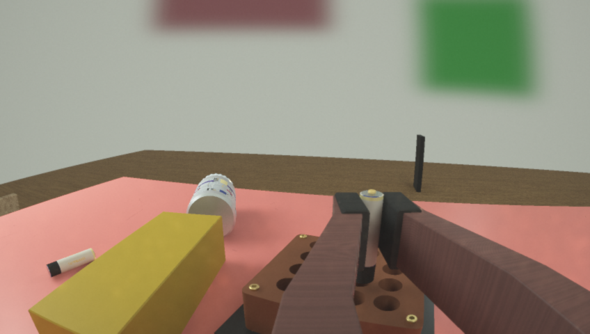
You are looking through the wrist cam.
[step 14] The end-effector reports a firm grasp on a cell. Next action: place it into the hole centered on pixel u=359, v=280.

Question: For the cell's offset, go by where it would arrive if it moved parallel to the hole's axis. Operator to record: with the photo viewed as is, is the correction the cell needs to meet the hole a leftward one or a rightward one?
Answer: Leftward
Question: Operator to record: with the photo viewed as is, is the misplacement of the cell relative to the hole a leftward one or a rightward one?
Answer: Rightward
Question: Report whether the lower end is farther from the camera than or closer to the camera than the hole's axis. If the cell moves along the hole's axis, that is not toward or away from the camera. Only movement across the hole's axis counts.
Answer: Closer
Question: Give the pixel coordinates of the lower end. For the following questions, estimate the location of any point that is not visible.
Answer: (363, 278)
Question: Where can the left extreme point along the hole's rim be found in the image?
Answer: (347, 278)
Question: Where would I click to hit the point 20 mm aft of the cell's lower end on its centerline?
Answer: (367, 242)
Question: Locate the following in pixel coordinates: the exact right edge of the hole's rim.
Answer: (371, 281)
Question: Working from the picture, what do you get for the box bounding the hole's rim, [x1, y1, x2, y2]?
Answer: [347, 273, 371, 286]
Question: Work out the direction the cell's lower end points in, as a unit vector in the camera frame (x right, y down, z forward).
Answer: [-0.01, 0.98, 0.19]
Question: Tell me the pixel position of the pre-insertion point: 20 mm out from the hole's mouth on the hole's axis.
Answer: (363, 246)
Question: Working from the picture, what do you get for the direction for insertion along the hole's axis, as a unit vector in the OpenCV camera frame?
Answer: [0.00, 0.98, 0.19]
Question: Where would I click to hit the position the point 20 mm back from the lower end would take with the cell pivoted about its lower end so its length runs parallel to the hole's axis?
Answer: (367, 242)
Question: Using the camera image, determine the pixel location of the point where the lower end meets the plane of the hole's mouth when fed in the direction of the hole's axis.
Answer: (362, 286)
